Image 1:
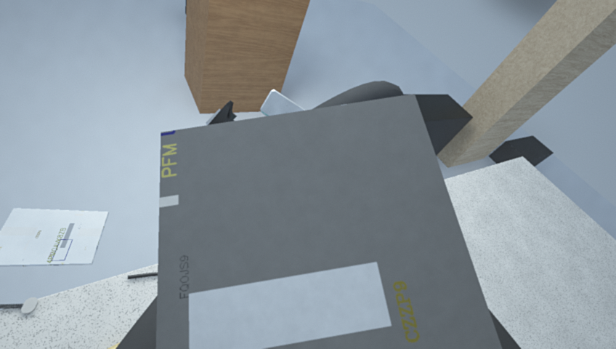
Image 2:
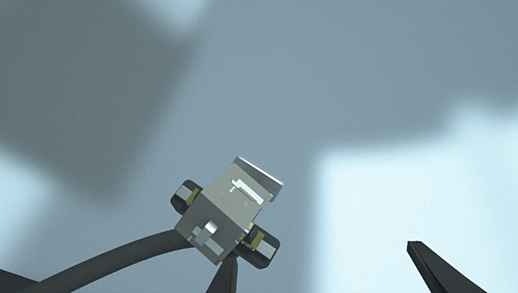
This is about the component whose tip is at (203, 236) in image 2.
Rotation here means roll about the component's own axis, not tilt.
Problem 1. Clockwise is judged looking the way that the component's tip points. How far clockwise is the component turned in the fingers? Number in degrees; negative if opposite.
-9.0

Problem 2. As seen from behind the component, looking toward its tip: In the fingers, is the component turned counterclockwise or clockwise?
counterclockwise

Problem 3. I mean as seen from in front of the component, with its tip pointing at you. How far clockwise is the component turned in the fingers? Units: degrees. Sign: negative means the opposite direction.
9.0
